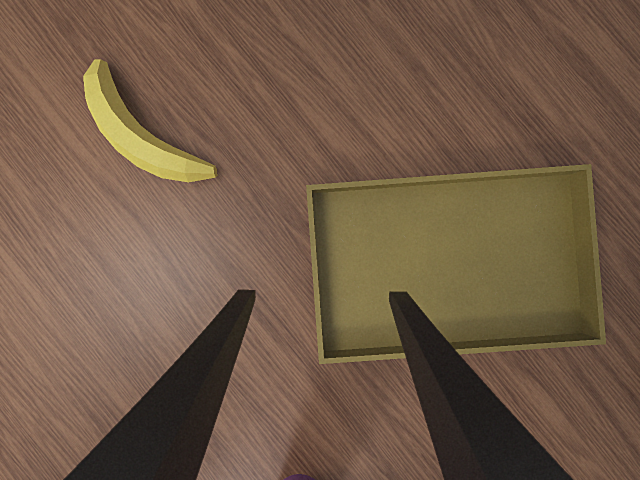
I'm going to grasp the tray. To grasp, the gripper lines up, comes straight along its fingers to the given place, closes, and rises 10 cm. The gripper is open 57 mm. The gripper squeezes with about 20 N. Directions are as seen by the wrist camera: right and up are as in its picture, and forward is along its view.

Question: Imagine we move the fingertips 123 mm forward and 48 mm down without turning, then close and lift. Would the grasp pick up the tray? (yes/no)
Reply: yes
